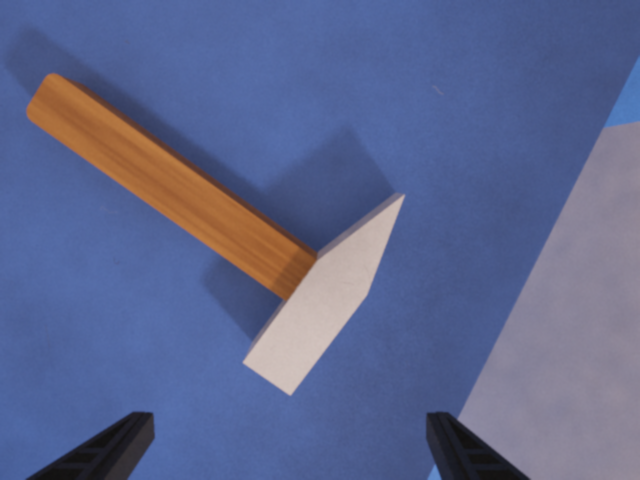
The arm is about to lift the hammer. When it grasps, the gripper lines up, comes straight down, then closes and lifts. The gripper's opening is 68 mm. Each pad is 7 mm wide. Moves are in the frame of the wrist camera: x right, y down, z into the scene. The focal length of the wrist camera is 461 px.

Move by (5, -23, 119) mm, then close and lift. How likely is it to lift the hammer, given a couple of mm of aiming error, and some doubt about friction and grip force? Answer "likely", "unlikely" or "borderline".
borderline

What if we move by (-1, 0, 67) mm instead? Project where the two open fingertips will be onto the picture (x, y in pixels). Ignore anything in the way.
(212, 357) and (384, 357)

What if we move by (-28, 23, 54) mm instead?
(130, 429) and (314, 430)

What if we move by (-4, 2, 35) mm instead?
(181, 386) and (388, 386)
